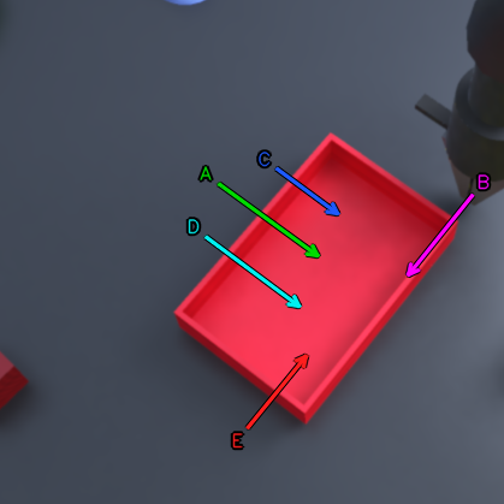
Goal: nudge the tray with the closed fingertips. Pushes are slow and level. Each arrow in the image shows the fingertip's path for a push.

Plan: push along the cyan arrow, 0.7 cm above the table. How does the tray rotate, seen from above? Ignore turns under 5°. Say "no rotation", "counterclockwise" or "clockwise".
counterclockwise

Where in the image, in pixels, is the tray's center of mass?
(318, 277)

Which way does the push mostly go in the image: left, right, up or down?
right

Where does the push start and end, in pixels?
From (206, 237) to (299, 306)
